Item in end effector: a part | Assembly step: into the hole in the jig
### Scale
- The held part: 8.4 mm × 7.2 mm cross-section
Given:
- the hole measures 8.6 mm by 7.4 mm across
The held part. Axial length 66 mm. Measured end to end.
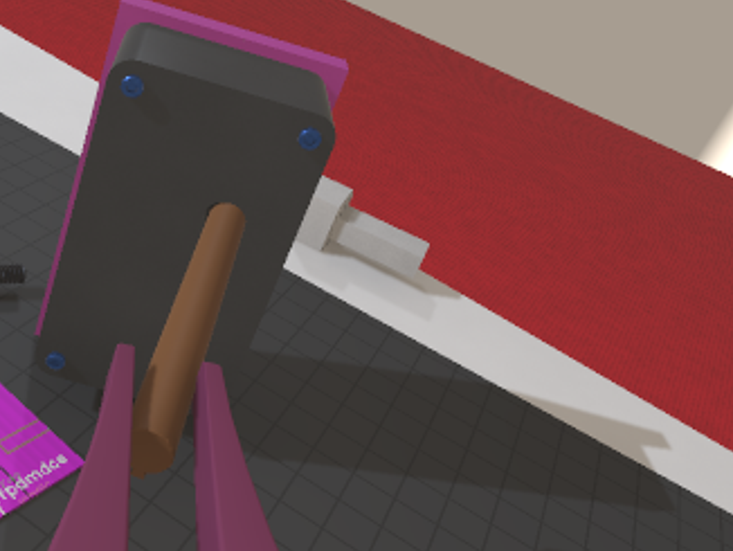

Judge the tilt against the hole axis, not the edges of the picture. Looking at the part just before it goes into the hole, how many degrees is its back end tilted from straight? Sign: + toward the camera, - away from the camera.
+2°

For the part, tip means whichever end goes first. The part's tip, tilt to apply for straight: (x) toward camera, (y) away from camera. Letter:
x

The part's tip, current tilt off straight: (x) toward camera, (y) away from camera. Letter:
y

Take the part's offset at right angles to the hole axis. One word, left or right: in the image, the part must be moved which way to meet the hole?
left

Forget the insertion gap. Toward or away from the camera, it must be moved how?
Away from the camera

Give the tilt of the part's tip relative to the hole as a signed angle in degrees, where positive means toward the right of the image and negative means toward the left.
+8°
